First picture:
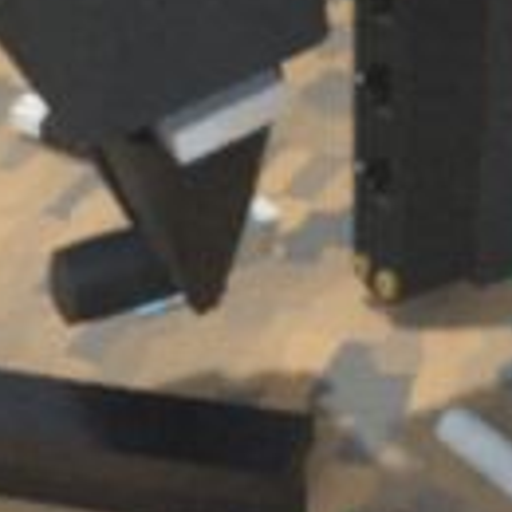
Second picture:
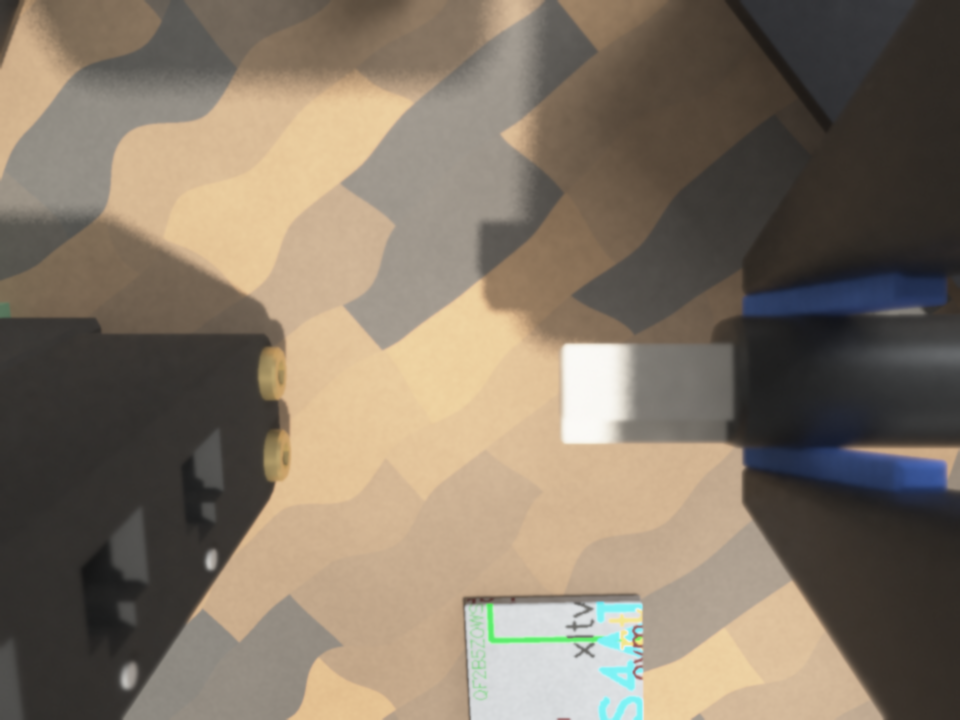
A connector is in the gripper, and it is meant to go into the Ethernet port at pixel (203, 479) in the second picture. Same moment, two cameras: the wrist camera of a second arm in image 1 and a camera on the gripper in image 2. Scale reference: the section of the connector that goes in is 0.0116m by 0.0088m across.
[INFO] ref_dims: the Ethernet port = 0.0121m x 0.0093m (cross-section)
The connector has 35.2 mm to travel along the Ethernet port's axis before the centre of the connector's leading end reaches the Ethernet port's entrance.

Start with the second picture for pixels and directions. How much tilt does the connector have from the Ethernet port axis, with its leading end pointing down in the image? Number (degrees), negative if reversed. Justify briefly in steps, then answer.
Leading end at (560, 382)
30 mm back along its center line: (888, 381)
If it were straight, that would be at (888, 383)
The difference has a component of 1.9 px up in the image
At about 10.9 px/mm, that's 1.9 / 10.9 = 0.2 mm
Its rear end leans asin(0.2 / 30) = 0° that way
=> 0
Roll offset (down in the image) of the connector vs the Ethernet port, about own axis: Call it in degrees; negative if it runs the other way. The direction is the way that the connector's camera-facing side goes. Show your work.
Across its leading end, its midline runs from (560, 334) to (560, 429)
Matched to the Ethernet port, that would run from (560, 335) to (560, 427)
So it's rolled about 15° up in the image
=> -15
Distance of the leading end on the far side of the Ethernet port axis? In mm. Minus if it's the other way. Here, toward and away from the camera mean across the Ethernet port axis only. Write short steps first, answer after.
The second picture: leading end at (560, 382), Ethernet port at (203, 479)
The first picture: leading end at (270, 226), Ethernet port at (380, 179)
Let g be the gap along the axis, d the offset away from the second picture's camera, and s the offset downward in the second picture
s ≈ -9.5 mm
In the second picture it looks 31.8 mm out along the axis: 0.95 g + 0.3 d + 0.01 s = 31.8
In the first picture it looks 3.3 mm across the axis (down is positive): 0.68 d - 0.73 s = 3.3
Solving: g = 35.3 mm, d = -5.3 mm
=> -5.3
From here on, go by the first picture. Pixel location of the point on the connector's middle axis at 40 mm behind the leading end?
(87, 281)
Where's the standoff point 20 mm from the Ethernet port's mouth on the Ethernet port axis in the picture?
(306, 200)
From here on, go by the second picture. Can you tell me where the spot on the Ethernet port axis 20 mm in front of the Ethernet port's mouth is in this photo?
(404, 481)
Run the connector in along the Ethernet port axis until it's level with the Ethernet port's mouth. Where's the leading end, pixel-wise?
(188, 380)
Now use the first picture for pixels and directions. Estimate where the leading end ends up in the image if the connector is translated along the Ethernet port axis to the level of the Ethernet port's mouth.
(407, 187)
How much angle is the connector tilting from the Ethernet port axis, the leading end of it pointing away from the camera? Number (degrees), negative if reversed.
0
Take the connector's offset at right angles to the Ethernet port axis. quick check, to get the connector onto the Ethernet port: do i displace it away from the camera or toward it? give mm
away from the camera, 10.4 mm
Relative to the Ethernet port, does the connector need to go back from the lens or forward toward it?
Back from the lens, 10.4 mm.
